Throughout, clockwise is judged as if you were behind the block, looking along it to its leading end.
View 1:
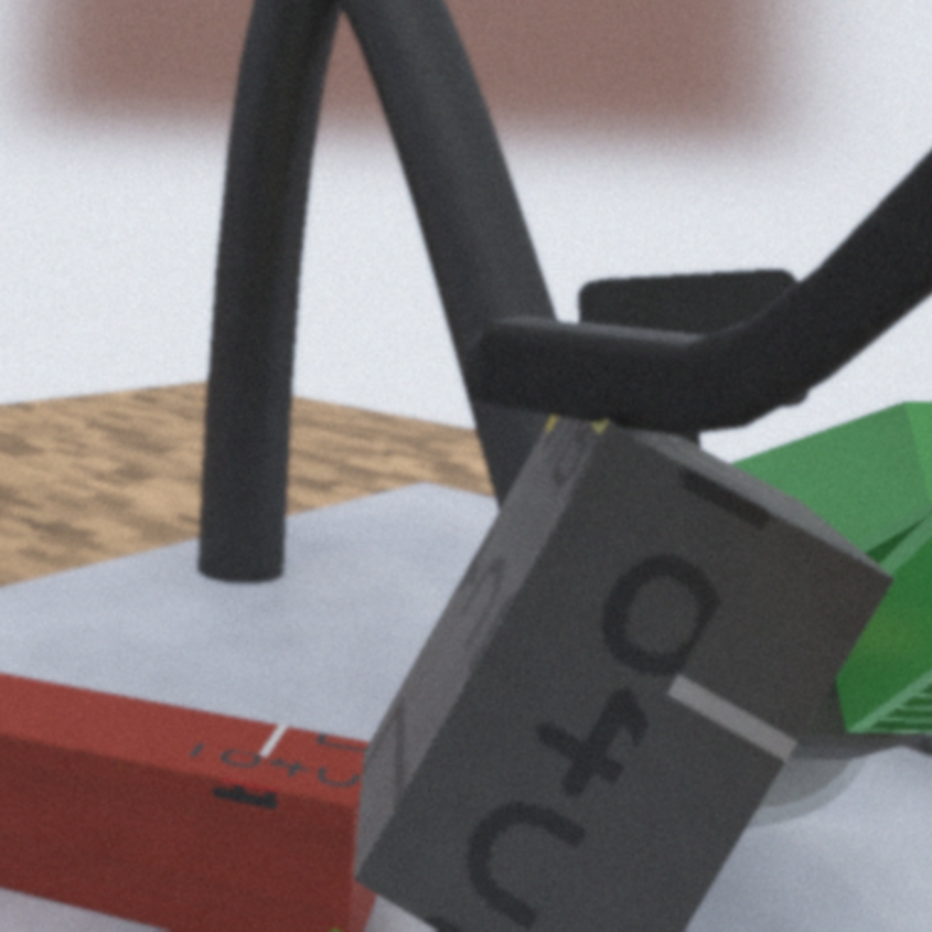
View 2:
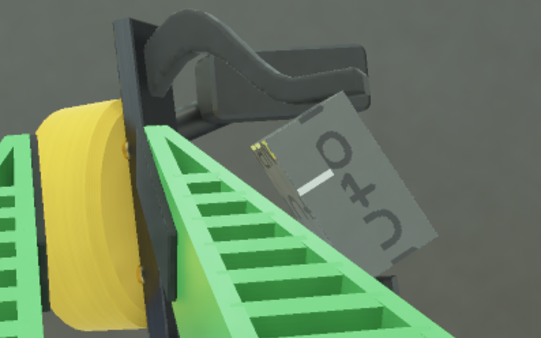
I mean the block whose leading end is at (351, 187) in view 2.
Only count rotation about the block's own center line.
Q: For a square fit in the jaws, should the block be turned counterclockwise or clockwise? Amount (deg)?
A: Counterclockwise, 26°
